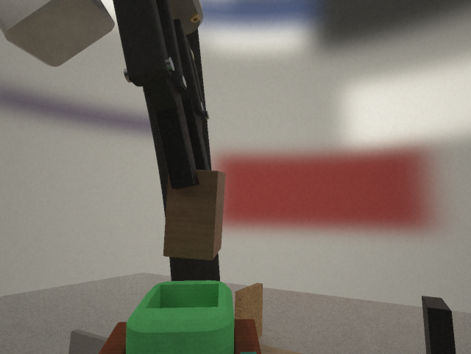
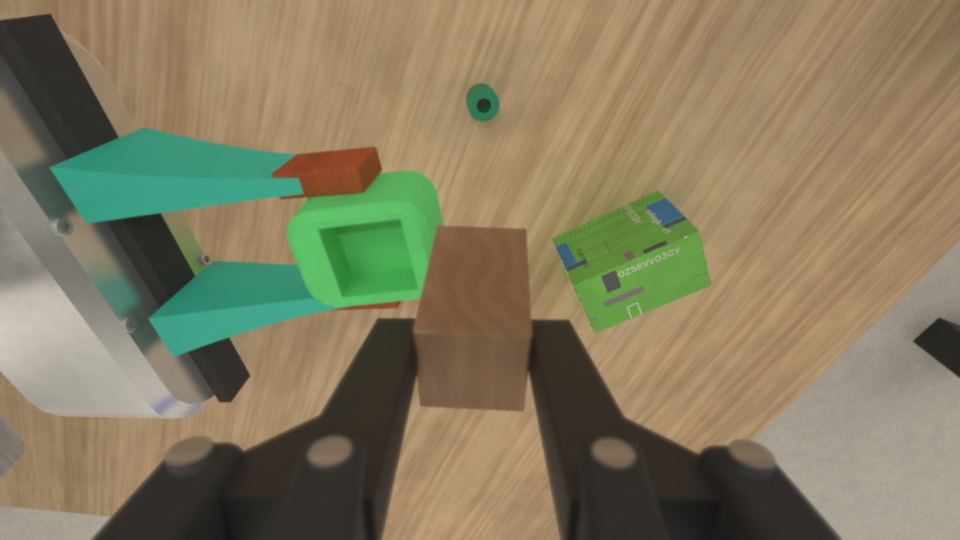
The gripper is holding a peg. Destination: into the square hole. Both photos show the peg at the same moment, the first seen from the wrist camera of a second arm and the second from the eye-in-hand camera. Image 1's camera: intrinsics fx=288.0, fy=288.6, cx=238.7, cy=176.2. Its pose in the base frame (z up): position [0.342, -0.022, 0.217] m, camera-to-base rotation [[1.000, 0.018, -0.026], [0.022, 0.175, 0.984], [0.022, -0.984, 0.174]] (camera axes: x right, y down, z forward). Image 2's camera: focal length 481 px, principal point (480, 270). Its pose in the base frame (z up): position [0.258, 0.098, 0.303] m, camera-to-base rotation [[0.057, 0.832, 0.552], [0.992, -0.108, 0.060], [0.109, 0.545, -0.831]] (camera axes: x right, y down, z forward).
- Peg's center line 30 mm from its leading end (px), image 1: (198, 182)
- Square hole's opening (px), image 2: (369, 260)
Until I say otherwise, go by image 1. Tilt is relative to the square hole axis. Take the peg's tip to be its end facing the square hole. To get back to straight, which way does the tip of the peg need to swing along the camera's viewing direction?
Toward the camera
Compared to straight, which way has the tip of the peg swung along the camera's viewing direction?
Away from the camera
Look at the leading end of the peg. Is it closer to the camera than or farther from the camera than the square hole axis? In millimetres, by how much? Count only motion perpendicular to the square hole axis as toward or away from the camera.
Farther, 29.1 mm
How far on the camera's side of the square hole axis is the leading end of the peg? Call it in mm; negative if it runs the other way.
-29.1
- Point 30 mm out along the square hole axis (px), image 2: (339, 336)
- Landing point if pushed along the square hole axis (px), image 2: (481, 246)
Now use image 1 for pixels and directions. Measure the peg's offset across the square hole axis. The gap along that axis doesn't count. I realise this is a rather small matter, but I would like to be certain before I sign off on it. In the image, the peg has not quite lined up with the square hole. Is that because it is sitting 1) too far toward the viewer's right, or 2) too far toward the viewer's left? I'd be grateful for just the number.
1
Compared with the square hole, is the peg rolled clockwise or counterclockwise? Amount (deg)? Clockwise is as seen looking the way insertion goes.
Clockwise, 9°
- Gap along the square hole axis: 7.5 mm
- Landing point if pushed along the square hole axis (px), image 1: (194, 270)
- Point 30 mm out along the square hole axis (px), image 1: (187, 202)
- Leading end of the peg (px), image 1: (194, 252)
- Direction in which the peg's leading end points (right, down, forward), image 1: [-0.06, 1.00, -0.01]
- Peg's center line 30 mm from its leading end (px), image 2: (473, 353)
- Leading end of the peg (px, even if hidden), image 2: (481, 262)
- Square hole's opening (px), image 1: (186, 294)
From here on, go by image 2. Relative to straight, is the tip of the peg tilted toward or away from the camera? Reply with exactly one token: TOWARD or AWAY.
TOWARD
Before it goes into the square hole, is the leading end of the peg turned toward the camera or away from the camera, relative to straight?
toward
